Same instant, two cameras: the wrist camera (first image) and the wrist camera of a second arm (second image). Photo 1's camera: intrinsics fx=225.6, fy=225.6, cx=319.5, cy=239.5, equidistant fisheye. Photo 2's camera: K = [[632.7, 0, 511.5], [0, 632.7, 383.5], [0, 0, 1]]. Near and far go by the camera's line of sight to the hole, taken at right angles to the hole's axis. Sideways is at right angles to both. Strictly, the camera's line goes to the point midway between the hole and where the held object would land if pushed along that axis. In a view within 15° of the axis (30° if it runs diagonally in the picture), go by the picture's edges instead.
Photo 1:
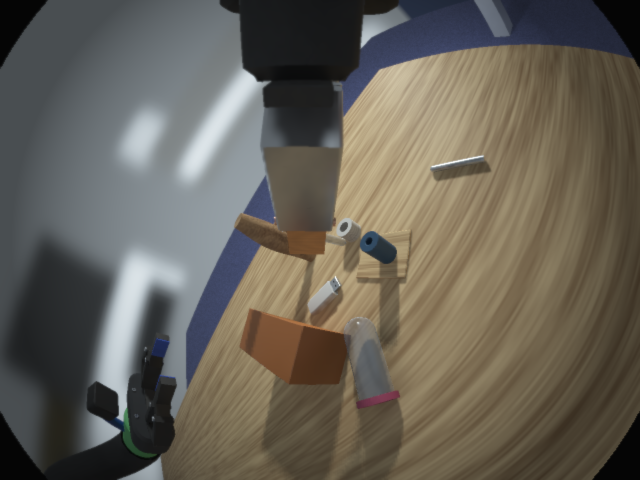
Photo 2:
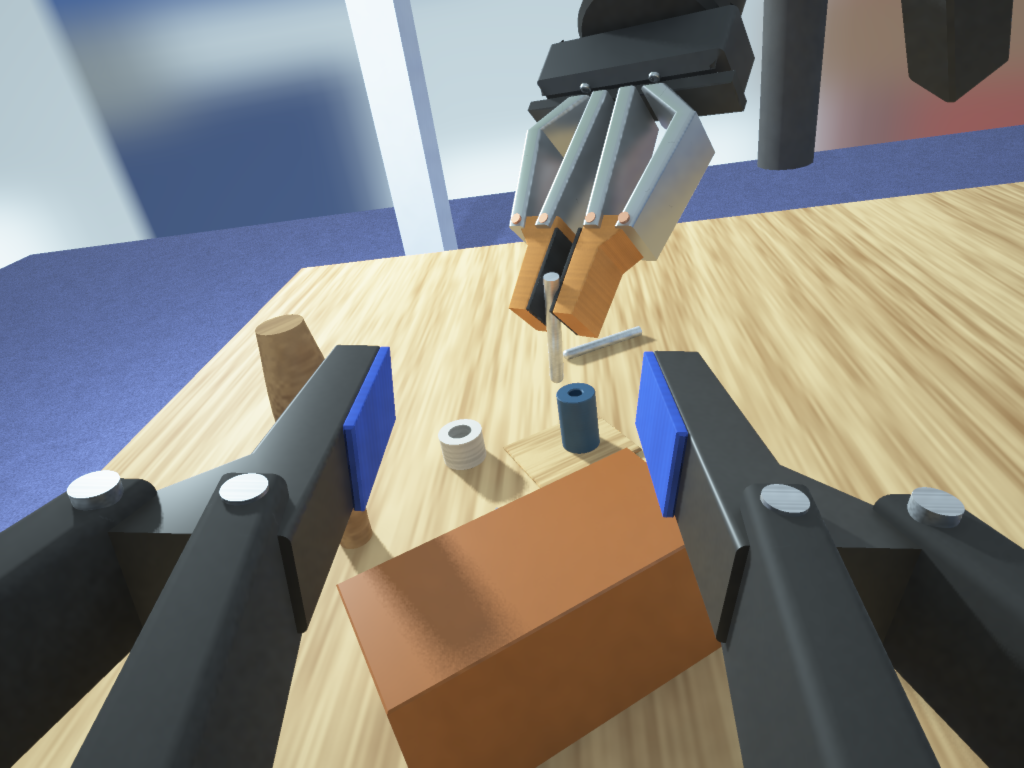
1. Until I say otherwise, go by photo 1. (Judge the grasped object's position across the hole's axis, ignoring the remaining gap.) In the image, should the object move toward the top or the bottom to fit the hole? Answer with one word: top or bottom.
top
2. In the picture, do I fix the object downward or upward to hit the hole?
Fix it upward in the picture.
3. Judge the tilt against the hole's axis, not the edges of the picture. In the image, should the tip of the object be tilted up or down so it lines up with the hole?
down
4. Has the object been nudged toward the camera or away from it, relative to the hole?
Away from it
